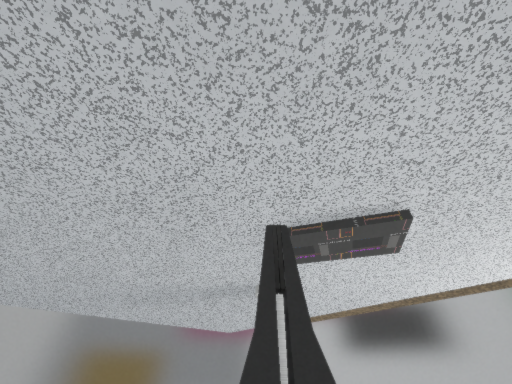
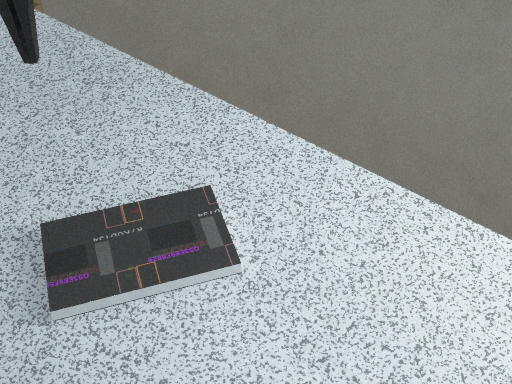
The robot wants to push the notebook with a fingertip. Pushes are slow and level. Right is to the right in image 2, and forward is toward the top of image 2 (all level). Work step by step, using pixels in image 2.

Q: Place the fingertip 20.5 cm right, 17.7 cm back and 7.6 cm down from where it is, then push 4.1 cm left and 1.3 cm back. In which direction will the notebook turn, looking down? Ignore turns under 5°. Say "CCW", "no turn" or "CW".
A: Center of mass: (138, 247)
Path: (260, 261) to (207, 274)
Looking along the push, its line passes 4.5 cm left of the center of mass.
Pushing on the left turns it clockwise.
Answer: CW
